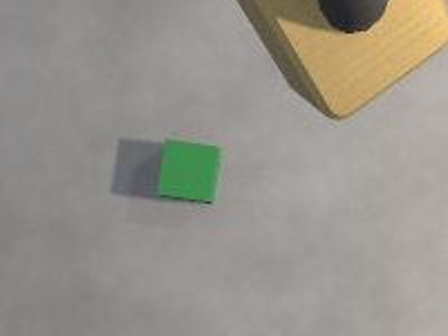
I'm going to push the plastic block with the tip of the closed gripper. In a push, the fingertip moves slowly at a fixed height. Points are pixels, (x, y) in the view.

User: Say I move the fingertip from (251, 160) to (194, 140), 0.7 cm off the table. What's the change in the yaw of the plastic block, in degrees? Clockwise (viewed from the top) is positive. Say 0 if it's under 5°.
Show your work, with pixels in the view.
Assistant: In the view, it goes mostly left.
The center of mass is at (189, 172).
The push's line passes above the center of mass.
Pushing left, above the center of mass, turns it counterclockwise.
Answer: -52
